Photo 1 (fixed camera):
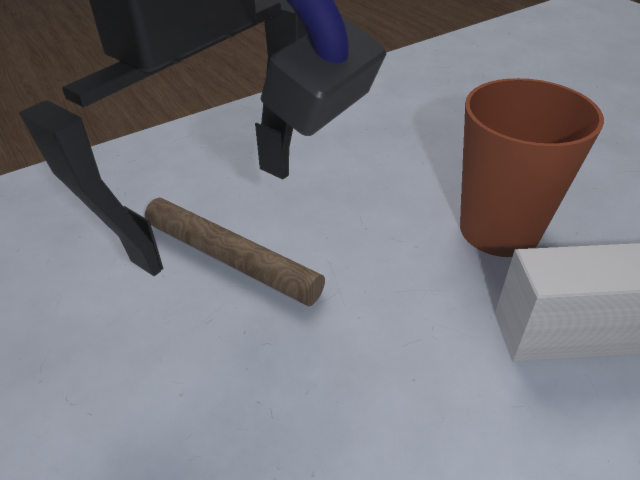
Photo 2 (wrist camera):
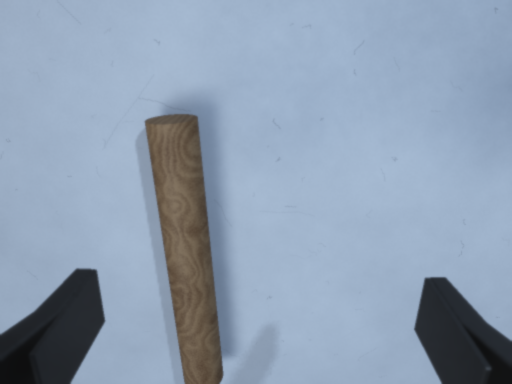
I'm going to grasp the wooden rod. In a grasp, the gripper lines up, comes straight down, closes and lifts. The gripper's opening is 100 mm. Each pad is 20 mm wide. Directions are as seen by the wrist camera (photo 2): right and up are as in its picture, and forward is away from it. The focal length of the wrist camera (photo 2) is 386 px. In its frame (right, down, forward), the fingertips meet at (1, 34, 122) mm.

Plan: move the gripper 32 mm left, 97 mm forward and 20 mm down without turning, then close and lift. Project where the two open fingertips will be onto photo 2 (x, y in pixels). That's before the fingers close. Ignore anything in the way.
(114, 284) and (289, 289)

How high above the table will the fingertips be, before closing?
10 mm

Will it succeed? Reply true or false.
true

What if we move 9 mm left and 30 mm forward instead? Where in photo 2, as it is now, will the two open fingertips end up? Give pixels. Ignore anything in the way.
(109, 275) and (364, 281)

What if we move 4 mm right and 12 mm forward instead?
(127, 286) and (417, 293)

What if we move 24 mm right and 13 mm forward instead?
(184, 285) and (471, 292)

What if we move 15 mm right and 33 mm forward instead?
(172, 273) and (422, 279)

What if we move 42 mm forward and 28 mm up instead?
(140, 202) and (377, 207)

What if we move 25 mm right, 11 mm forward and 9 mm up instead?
(187, 259) and (479, 266)
